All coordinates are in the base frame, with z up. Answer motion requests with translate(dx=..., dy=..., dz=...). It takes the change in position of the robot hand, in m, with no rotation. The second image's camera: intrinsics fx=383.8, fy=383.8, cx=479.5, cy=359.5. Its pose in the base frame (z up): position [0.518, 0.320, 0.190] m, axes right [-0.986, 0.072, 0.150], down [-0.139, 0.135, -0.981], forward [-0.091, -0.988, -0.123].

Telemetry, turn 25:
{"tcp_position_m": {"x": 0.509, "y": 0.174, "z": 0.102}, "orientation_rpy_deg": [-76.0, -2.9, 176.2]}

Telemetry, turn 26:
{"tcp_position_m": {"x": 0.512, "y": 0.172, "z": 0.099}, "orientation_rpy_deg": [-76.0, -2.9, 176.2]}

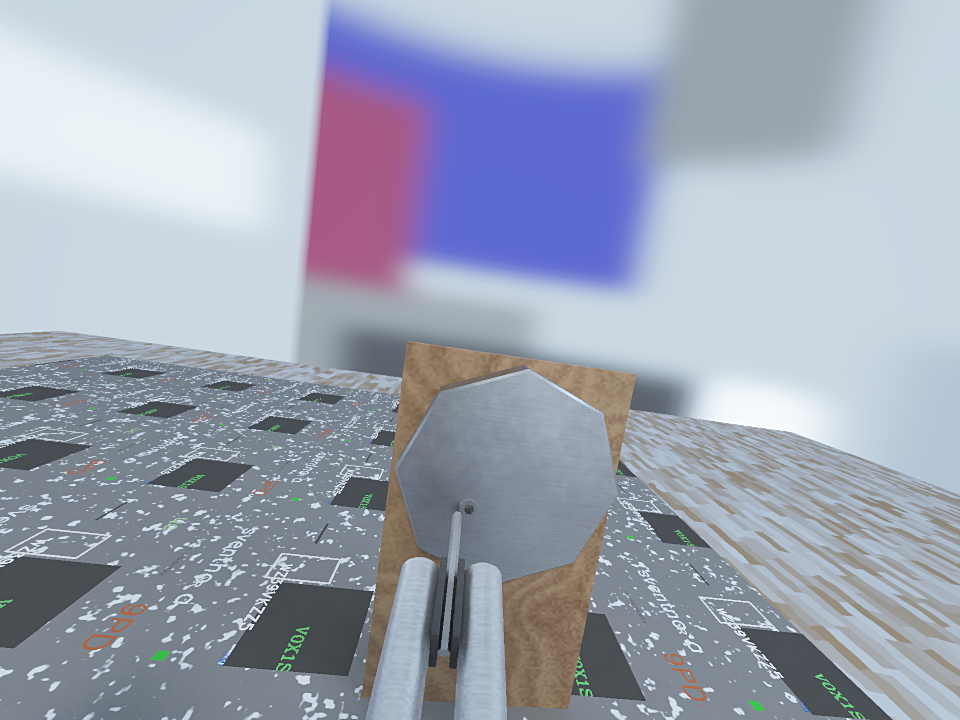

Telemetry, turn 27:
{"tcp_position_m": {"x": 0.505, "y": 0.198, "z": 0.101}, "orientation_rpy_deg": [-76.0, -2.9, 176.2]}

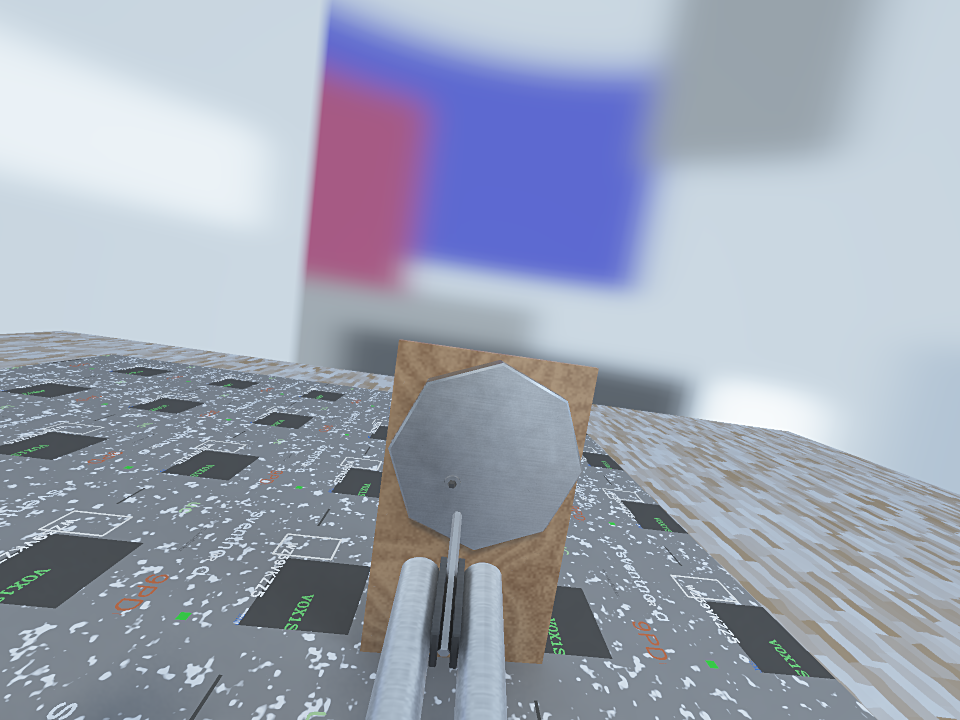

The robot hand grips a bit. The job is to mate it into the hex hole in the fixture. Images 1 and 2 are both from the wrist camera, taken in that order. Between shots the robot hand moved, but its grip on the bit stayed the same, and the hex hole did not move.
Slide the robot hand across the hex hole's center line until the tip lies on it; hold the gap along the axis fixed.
translate(dx=0.002, dy=0.000, dz=-0.001)
